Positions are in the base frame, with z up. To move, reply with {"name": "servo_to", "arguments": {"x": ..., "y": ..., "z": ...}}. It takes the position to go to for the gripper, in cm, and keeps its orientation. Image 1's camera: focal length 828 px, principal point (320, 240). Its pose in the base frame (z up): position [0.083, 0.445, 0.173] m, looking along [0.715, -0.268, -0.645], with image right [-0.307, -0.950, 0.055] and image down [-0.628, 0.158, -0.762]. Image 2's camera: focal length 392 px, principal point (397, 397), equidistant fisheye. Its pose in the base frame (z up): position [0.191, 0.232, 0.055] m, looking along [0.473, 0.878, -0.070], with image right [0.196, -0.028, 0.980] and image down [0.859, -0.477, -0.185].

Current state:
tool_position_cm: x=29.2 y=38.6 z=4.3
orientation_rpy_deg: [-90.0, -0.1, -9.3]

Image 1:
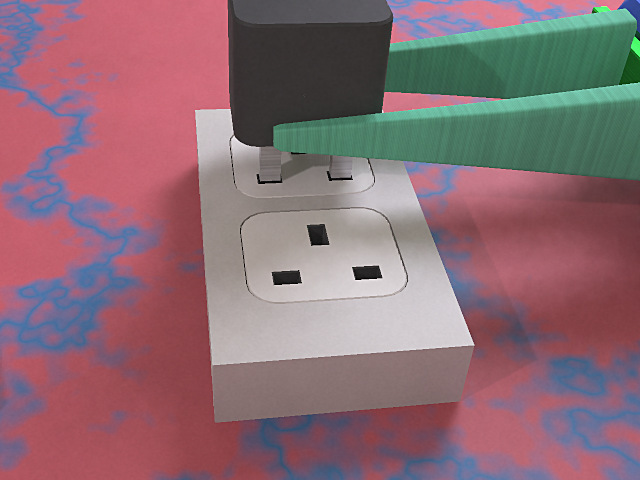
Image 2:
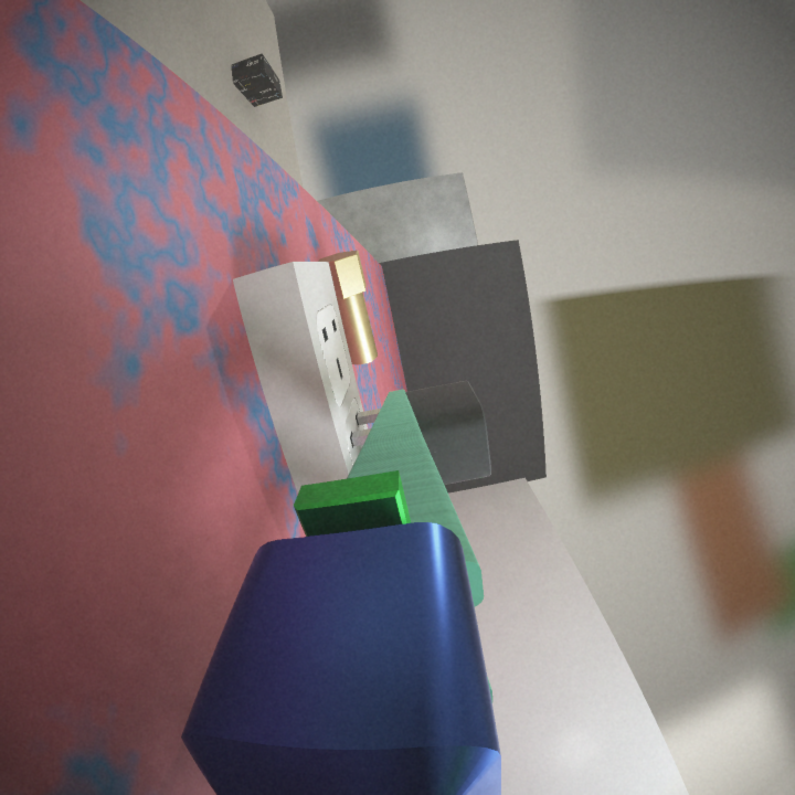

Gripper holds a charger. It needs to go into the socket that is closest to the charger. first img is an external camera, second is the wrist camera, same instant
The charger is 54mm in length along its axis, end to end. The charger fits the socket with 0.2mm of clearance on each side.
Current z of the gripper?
4.3 cm
